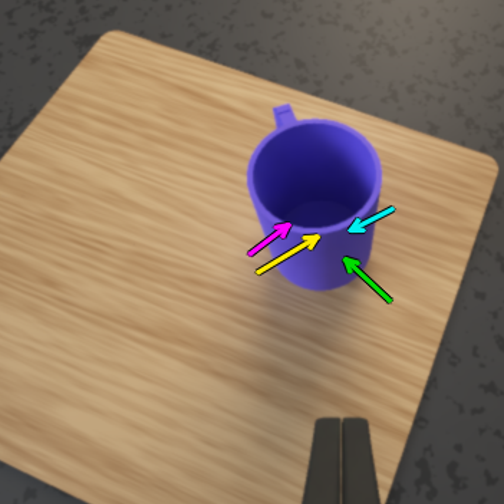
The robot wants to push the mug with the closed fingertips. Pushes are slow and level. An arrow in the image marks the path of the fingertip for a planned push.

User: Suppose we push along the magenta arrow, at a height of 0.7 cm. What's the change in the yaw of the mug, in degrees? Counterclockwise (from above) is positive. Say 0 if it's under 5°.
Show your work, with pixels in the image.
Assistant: The push goes from (250, 254) to (288, 225).
In the image, it goes mostly right.
The center of mass is at (316, 211). Projected to the push's height, it's at (318, 232).
The push's line passes above the center of mass.
Pushing right, above the center of mass, turns it clockwise.
Answer: -15
